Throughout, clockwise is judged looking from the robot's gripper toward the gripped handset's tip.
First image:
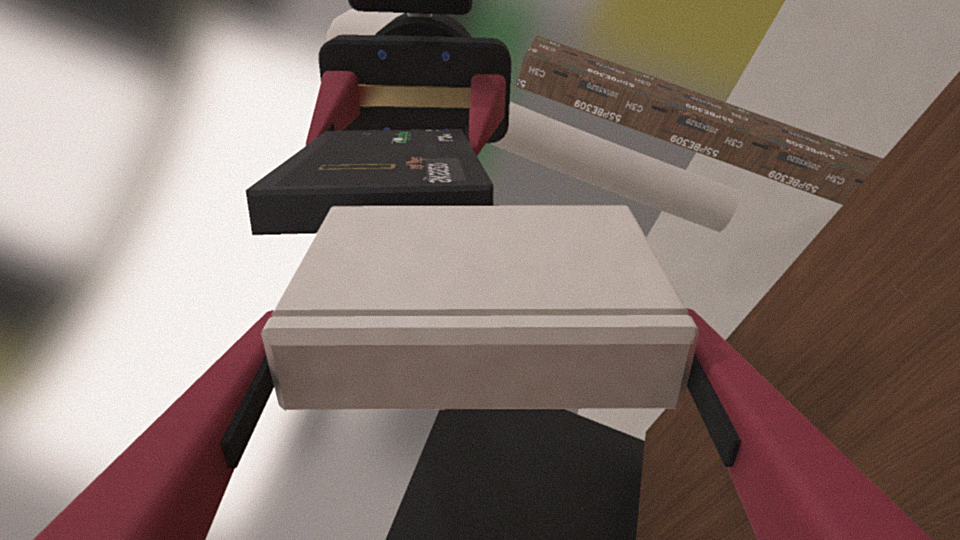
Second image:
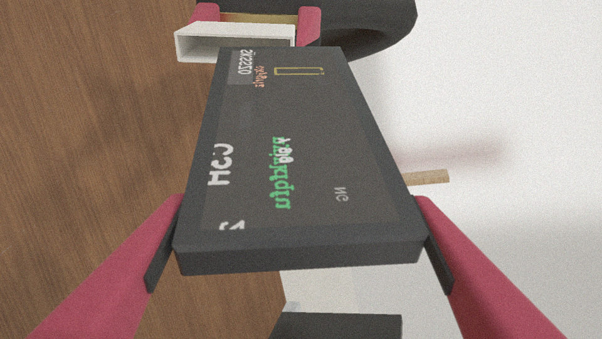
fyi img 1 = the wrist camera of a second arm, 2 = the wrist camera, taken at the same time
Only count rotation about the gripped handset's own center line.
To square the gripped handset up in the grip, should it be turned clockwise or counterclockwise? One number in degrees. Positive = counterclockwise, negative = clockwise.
1
